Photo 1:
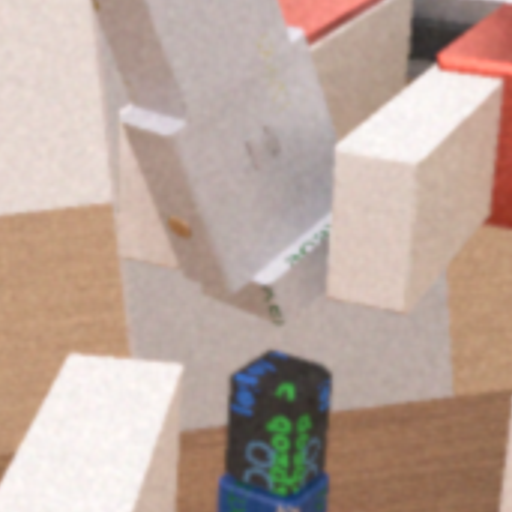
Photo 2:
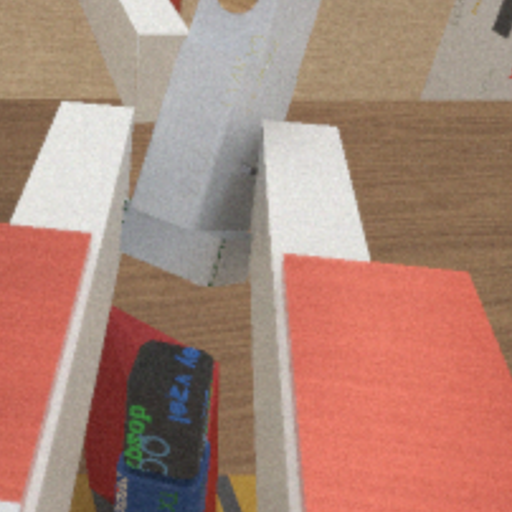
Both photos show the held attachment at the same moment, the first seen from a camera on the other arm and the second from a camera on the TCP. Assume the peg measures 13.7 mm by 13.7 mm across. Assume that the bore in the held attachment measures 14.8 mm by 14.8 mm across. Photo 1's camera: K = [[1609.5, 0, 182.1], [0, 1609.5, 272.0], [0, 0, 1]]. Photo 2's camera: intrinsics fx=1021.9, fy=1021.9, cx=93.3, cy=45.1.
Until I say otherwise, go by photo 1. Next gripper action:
Tilt the held attachment's back end 19 deg right and 16 deg away from the camera, pivoting on its leading end. Twist it 17 deg counterclockwise, as seen from its back end. Move the held attachment 0.8 mm right and 3.6 mm away from the camera. Then slide it straight on.
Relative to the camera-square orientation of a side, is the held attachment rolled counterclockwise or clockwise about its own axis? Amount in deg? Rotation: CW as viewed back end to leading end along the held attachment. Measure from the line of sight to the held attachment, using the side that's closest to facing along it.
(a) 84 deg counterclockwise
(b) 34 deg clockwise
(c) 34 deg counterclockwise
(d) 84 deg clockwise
c
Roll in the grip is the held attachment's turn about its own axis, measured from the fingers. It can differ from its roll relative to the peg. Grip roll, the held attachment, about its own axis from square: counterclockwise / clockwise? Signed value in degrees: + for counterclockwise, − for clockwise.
-23
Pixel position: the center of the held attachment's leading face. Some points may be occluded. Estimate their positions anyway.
(283, 274)
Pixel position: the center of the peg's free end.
(282, 367)
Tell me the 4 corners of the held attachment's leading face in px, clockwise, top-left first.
(199, 293), (283, 223), (369, 254), (283, 328)
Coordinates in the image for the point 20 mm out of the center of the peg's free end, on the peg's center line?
(290, 252)
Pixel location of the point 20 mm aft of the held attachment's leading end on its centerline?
(246, 171)
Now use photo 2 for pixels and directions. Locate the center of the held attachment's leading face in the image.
(177, 264)
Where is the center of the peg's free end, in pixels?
(172, 362)
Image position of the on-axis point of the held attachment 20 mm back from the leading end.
(212, 154)
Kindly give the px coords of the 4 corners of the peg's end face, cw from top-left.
(150, 339), (206, 350), (195, 387), (136, 374)
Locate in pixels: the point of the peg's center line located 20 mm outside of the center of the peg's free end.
(180, 264)
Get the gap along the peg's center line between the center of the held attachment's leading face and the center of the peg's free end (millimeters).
17.7
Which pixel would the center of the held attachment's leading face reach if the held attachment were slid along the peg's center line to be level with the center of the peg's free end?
(171, 349)
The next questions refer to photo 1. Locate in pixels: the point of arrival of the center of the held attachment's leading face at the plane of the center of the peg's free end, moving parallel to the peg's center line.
(276, 376)
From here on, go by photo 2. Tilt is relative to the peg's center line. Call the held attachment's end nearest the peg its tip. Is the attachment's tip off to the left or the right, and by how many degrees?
The left, 13°
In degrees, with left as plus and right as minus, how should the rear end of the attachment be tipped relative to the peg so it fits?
+13°
